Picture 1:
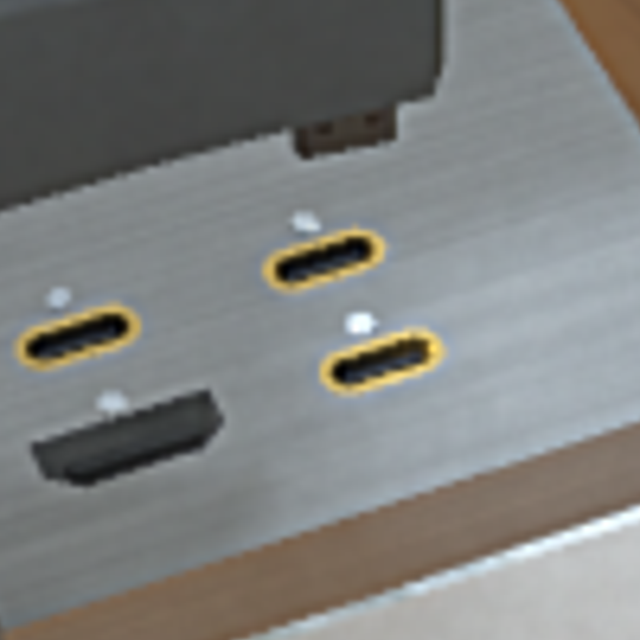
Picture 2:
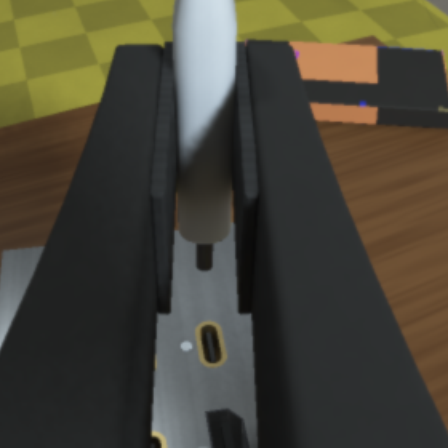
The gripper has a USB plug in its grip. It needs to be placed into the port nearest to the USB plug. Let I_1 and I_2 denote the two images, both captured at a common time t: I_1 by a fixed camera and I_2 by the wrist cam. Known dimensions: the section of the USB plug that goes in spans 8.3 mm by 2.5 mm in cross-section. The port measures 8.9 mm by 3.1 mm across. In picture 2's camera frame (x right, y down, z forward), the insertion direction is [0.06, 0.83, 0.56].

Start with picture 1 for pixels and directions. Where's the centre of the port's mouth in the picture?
x=382, y=361
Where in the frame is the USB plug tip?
x=344, y=141
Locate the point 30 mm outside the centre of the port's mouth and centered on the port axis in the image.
x=376, y=95
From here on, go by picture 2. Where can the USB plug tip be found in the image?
x=204, y=252
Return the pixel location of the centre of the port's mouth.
x=210, y=343
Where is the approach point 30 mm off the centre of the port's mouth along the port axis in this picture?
x=200, y=222
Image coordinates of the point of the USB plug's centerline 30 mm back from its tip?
x=204, y=81
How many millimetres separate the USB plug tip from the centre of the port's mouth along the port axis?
26 mm
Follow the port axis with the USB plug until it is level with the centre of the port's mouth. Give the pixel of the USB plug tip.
x=212, y=355
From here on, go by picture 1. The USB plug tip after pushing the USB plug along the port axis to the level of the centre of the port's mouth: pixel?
x=352, y=371
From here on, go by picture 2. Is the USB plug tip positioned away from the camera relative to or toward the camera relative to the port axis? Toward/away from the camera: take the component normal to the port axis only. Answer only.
Toward
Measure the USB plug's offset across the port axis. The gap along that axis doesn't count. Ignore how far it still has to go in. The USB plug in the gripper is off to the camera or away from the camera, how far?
To the camera, 3 mm.
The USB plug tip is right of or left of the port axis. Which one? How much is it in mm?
0 mm
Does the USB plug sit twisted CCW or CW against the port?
It sits twisted 8° CW.
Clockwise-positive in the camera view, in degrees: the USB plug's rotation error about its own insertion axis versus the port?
8°
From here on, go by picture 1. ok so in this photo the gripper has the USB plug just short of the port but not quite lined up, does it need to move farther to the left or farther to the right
farther to the right
